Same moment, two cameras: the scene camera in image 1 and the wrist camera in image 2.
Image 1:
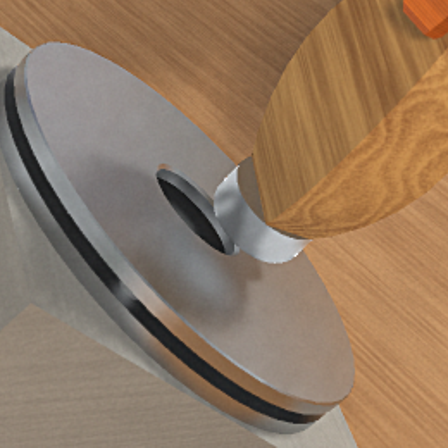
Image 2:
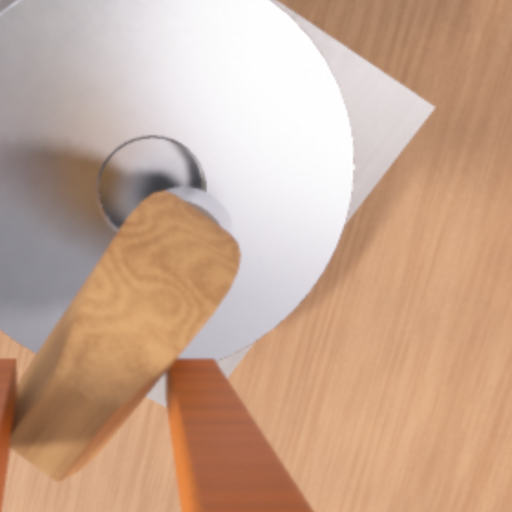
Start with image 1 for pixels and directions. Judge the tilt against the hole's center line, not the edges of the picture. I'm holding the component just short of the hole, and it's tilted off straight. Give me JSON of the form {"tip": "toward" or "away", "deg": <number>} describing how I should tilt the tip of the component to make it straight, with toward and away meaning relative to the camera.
{"tip": "toward", "deg": 19}

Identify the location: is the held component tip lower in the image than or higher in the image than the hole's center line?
Lower

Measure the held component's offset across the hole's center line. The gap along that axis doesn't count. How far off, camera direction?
5.2 mm too far from the camera.
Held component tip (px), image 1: (254, 222)
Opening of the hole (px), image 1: (198, 209)
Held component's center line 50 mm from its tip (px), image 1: (399, 76)
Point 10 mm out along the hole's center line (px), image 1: (231, 180)
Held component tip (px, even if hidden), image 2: (187, 232)
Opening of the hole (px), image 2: (150, 190)
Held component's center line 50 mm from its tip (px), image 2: (120, 333)
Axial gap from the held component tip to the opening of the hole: 6.0 mm
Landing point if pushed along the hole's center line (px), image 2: (184, 223)
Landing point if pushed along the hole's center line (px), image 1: (234, 239)
